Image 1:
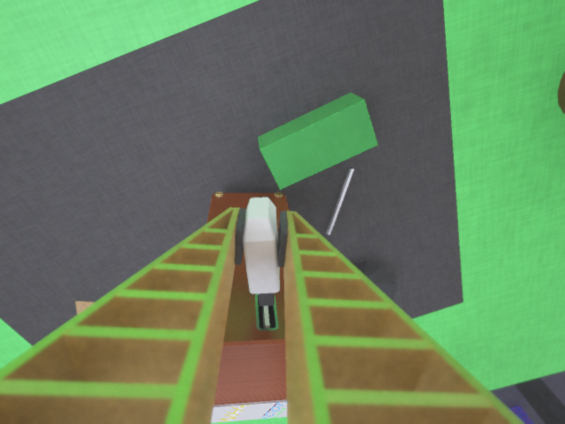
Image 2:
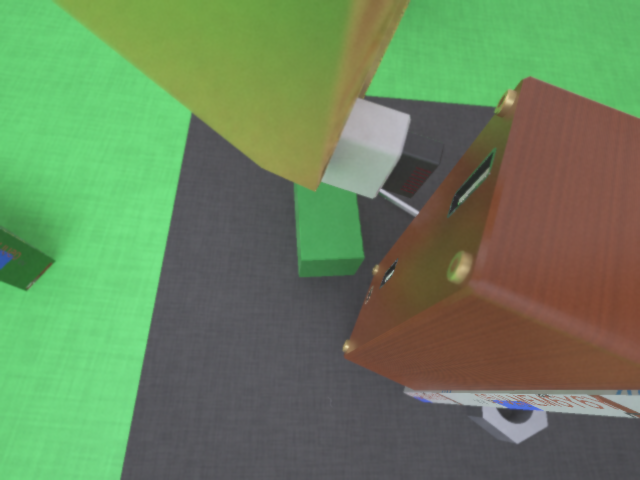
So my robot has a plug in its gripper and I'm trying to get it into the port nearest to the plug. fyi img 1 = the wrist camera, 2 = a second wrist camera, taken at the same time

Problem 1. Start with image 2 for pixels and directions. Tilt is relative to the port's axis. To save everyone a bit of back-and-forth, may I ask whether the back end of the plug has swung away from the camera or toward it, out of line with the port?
Toward
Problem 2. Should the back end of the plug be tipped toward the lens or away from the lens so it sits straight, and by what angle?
Away from the lens, 6°
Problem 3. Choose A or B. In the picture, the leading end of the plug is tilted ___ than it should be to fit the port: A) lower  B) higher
B
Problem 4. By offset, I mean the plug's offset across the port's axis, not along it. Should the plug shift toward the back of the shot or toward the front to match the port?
Toward the front
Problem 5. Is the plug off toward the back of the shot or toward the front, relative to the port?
Toward the back
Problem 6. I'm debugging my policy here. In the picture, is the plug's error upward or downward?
Downward
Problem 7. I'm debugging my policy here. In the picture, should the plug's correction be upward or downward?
Upward
